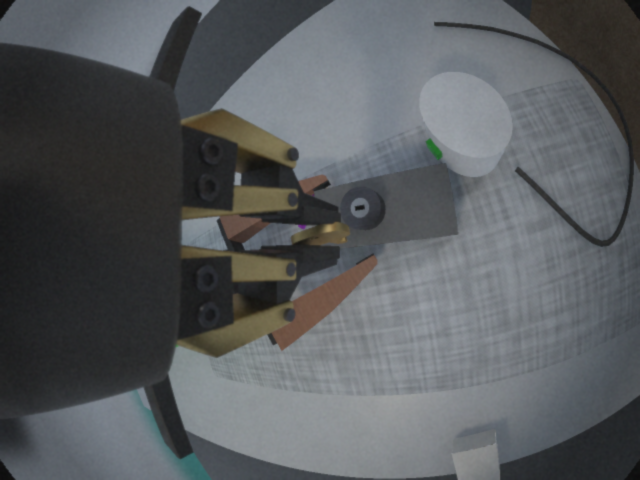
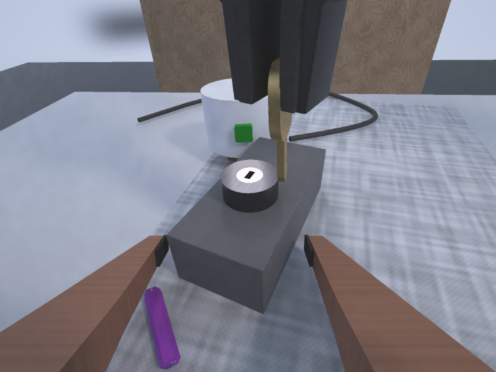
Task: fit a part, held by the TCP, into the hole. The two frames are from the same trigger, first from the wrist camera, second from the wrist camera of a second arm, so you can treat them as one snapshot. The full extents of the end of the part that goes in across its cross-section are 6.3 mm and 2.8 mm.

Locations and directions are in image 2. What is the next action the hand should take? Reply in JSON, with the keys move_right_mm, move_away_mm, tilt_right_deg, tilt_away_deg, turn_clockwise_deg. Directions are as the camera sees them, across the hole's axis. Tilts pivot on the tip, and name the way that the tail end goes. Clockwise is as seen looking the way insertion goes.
{"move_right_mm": -14.0, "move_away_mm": 16.1, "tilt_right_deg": 2, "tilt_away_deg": -6, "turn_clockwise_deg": 10}

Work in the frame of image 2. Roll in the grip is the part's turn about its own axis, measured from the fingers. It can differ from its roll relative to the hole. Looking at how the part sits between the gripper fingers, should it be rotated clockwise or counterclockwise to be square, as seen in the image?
Clockwise

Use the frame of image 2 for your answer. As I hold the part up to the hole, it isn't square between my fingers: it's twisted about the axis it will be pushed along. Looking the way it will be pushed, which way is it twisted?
Counterclockwise
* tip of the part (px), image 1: (344, 240)
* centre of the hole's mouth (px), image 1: (359, 207)
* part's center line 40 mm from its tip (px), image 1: (312, 234)
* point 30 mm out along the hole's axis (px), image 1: (338, 201)
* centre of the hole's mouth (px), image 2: (249, 174)
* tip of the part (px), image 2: (282, 180)
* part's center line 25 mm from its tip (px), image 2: (282, 119)
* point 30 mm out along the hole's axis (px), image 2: (246, 113)
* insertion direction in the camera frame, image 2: [0.03, 0.81, 0.59]
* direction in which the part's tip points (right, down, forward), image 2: [0.06, 0.86, 0.50]
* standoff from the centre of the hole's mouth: 8 mm
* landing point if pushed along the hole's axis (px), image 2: (281, 196)
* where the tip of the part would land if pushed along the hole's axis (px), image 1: (349, 240)

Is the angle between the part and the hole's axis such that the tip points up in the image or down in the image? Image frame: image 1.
down
